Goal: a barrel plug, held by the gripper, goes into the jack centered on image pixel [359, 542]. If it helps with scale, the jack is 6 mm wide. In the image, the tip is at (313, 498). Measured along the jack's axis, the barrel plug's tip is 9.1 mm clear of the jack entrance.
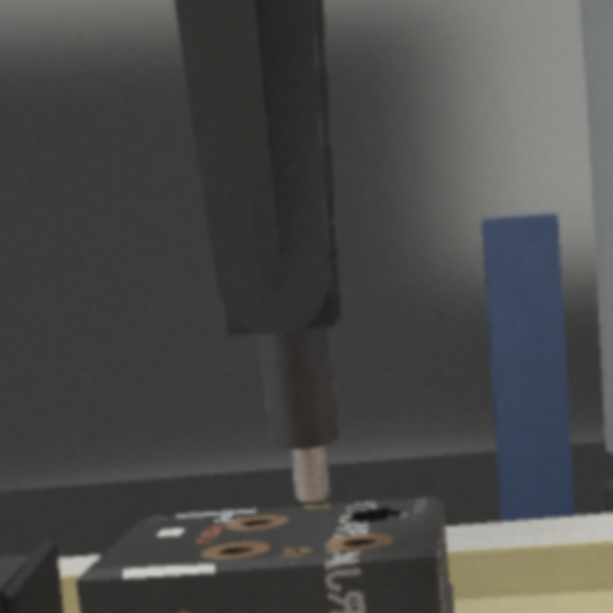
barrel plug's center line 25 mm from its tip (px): (296, 352)
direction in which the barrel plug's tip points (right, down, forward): [0.07, 0.88, 0.47]
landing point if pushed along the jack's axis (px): (319, 552)
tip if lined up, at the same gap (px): (354, 489)
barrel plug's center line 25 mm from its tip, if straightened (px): (297, 344)
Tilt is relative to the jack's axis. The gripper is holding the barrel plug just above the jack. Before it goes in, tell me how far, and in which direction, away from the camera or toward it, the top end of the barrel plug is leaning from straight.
14 degrees, toward the camera
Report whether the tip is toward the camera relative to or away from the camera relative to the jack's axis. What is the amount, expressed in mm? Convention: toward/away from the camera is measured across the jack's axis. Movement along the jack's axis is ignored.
toward, 4.7 mm
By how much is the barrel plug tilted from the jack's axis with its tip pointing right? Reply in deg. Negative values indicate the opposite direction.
+1
